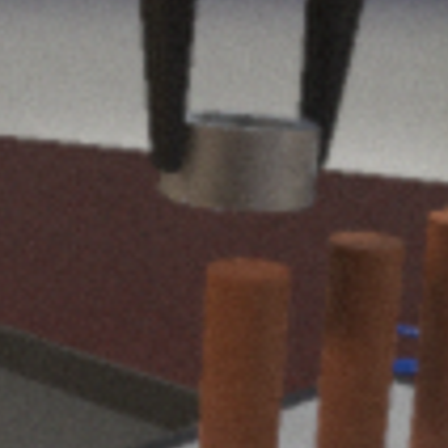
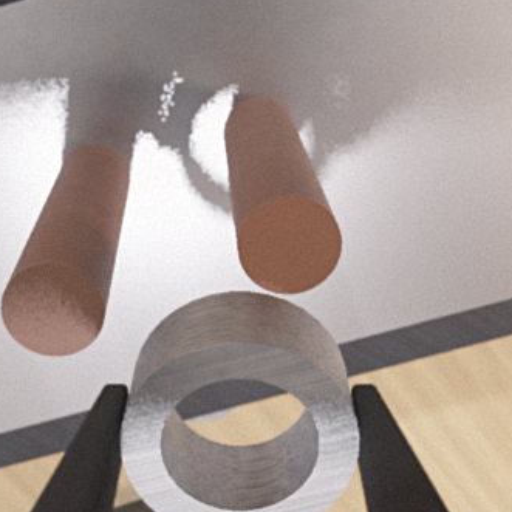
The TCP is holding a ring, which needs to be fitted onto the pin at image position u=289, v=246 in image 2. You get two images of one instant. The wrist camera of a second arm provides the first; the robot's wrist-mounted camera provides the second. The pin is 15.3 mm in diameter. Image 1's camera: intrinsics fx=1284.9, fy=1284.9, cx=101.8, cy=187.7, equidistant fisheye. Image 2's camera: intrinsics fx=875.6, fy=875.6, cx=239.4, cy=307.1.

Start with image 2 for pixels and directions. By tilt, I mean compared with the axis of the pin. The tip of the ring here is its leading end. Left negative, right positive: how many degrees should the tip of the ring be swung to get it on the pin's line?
-3°
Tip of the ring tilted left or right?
Right
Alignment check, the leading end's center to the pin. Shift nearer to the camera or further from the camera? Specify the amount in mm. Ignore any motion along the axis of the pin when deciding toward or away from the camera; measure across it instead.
Nearer, 16.0 mm
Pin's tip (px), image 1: (248, 269)
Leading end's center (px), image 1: (236, 196)
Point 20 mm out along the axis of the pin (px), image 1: (253, 161)
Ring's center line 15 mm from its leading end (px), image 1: (242, 120)
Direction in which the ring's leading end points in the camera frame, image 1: [-0.07, 0.98, 0.18]
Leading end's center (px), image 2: (239, 386)
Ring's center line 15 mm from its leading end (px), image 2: (239, 447)
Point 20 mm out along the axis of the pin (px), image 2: (306, 307)
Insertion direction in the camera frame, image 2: [-0.05, -0.44, 0.90]
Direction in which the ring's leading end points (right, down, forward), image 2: [0.00, -0.44, 0.90]
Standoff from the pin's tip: 9.6 mm
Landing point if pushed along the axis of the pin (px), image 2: (236, 353)
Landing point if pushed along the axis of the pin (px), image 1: (233, 244)
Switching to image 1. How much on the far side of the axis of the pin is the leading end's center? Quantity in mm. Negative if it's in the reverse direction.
18.9
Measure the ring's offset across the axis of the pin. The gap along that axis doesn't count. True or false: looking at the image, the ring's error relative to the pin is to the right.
False
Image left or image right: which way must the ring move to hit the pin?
Image right
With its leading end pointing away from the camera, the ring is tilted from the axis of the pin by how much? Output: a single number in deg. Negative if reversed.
-2
